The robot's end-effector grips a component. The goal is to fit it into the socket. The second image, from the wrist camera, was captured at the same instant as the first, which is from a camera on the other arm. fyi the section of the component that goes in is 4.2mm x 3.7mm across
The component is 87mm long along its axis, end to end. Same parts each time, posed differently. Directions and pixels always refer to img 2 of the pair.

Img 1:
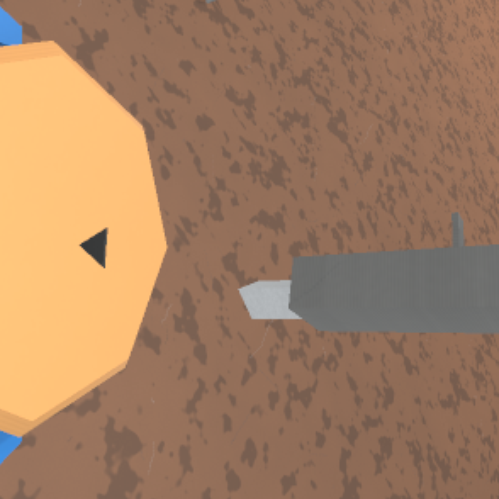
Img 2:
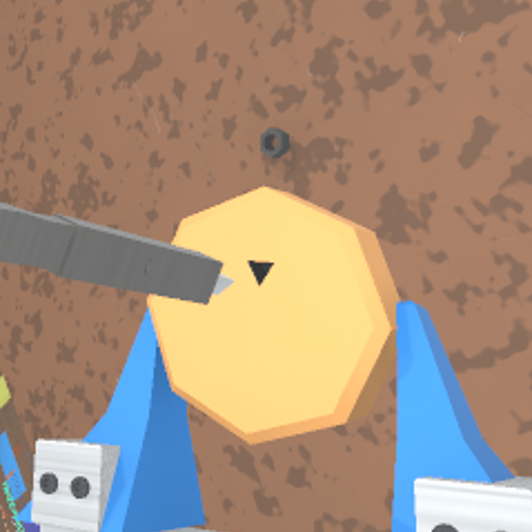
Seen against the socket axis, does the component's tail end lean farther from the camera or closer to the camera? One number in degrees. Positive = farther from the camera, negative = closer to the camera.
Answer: 5.5

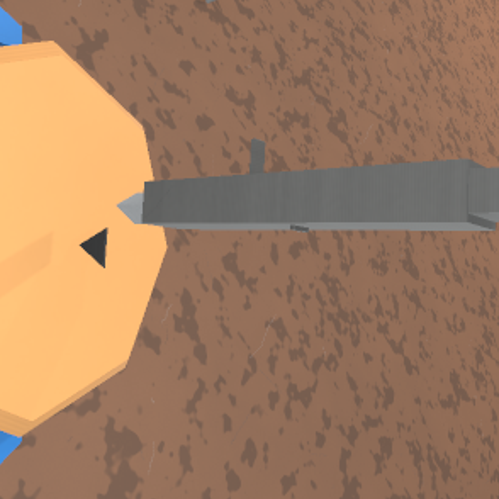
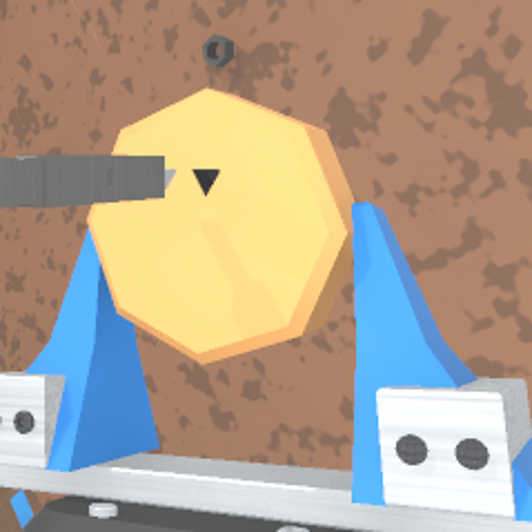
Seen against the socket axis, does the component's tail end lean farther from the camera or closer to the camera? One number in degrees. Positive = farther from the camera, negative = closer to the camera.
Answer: -0.1

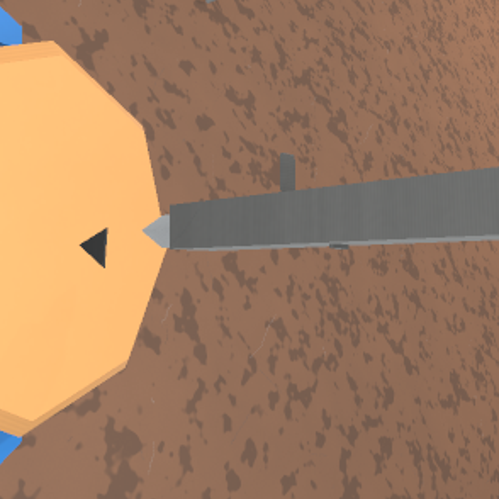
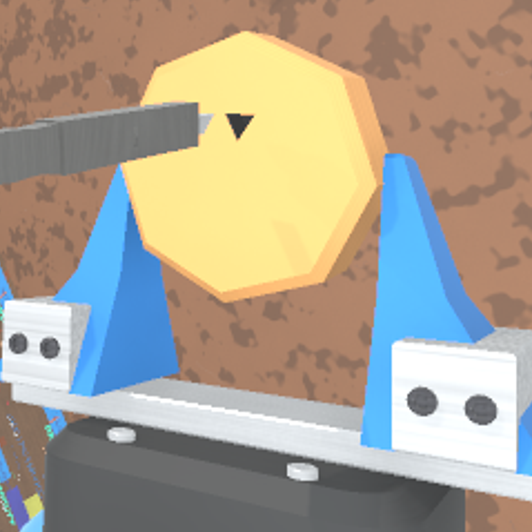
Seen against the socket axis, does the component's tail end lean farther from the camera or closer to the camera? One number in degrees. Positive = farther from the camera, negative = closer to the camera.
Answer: 3.4
